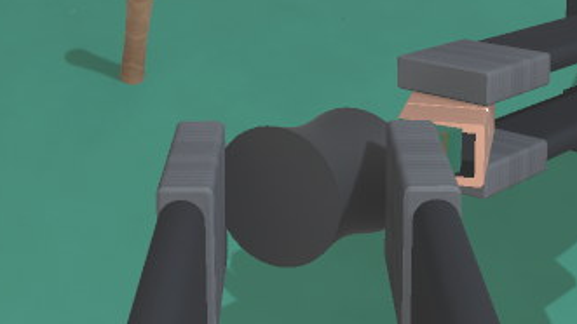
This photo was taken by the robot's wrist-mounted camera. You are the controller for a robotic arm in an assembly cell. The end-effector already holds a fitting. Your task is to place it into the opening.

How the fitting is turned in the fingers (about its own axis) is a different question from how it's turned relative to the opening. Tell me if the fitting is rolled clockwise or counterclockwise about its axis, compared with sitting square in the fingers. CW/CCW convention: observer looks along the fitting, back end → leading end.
Clockwise
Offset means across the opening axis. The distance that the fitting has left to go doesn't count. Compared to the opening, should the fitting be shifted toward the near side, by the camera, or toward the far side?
Toward the far side, 3 mm.
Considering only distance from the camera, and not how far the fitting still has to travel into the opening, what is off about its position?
It is too close to the camera
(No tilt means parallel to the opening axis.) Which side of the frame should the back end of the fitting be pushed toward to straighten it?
Right
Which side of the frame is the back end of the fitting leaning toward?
Left
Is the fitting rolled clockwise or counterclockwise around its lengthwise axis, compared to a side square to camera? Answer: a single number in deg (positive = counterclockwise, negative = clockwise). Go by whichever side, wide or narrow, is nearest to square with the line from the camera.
-25
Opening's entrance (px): x=439, y=152
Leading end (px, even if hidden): x=431, y=143
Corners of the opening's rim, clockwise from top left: x=404, y=128, x=475, y=133, x=474, y=178, x=403, y=171
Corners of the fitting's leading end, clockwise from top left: x=404, y=119, x=462, y=128, x=460, y=168, x=402, y=157
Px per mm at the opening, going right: 5.5
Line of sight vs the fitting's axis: 29 degrees
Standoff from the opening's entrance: 7 mm
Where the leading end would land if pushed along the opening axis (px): x=436, y=132
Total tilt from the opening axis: 21 degrees
